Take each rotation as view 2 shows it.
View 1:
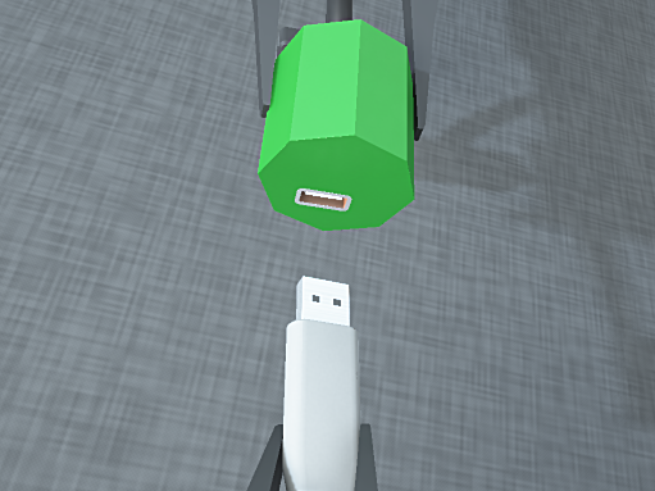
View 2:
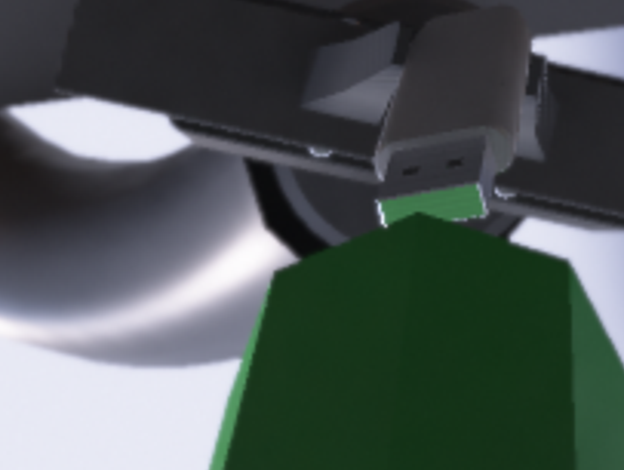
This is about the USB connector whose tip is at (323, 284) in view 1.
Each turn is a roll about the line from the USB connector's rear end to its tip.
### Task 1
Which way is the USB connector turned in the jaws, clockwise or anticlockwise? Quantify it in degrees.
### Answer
anticlockwise, 27°
